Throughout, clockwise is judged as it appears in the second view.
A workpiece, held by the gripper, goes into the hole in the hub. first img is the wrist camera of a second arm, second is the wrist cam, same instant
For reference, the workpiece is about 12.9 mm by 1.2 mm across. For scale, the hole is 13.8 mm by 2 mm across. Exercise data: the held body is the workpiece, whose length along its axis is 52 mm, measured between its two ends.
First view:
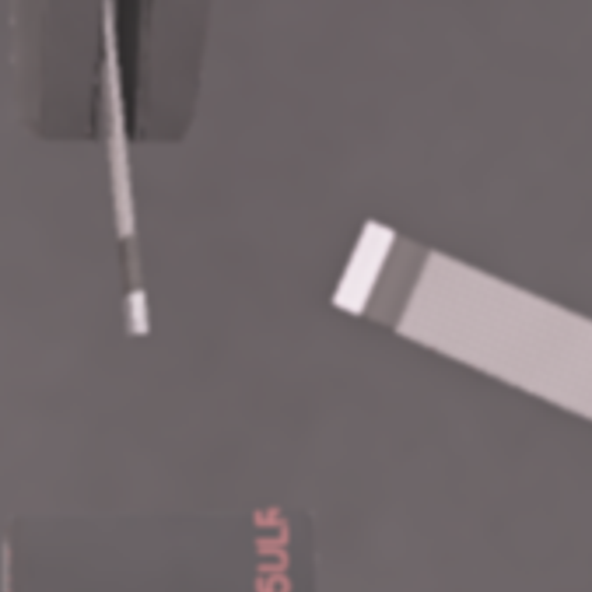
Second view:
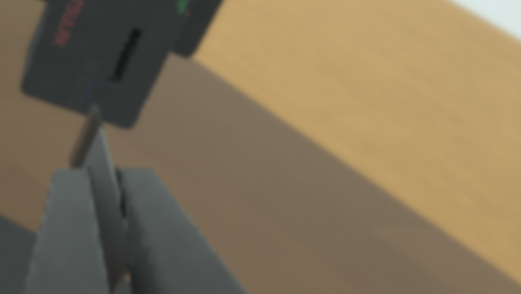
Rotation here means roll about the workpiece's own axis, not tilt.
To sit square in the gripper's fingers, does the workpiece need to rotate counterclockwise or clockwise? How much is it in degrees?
22 degrees counterclockwise

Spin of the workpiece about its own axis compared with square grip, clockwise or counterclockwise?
Clockwise
